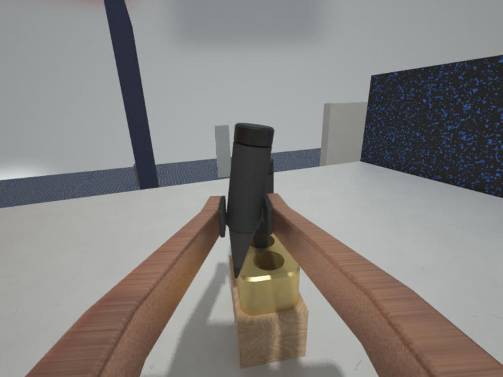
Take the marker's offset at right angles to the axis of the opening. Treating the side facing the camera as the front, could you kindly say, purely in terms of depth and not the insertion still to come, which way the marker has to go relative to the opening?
Toward the back
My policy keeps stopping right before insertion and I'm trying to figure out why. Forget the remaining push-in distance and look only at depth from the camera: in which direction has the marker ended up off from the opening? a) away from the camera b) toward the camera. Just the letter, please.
b
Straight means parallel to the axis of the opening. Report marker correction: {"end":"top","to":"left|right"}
{"end":"top","to":"left"}
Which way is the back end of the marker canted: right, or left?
It's canted right.
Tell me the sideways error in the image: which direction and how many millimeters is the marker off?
Left, 21 mm
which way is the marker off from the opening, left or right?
left
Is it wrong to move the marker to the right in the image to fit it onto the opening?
No
